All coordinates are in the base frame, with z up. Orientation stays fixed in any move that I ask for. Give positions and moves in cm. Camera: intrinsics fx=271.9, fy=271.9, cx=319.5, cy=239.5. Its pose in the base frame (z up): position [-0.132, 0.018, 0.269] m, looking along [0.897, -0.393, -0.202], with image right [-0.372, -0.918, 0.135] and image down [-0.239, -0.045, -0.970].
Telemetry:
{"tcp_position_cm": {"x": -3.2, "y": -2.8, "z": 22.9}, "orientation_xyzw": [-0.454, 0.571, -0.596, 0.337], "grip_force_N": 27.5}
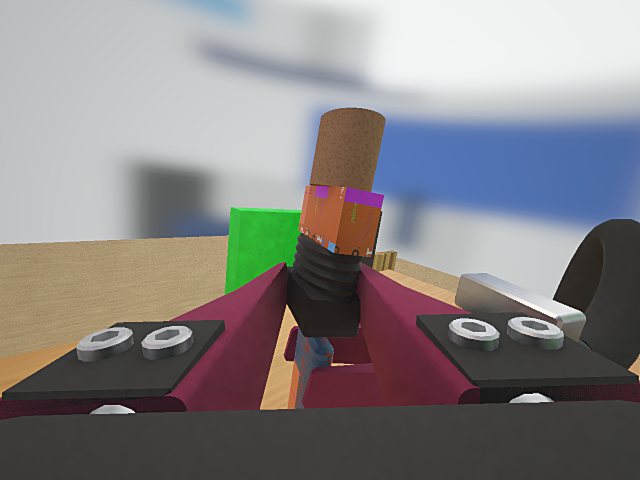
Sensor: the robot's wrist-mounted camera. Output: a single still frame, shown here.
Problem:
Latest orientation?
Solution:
[-0.454, 0.571, -0.596, 0.337]

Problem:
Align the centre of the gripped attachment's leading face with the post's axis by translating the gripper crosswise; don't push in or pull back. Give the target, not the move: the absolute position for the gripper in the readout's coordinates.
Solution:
{"x": -3.1, "y": -3.0, "z": 22.9}
